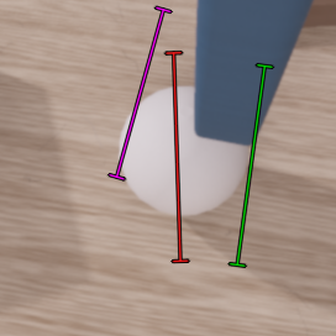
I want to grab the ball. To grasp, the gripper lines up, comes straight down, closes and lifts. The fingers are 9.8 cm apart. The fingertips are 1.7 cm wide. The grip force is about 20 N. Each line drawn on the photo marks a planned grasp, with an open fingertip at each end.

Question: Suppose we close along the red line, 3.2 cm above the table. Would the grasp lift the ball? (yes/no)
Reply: yes
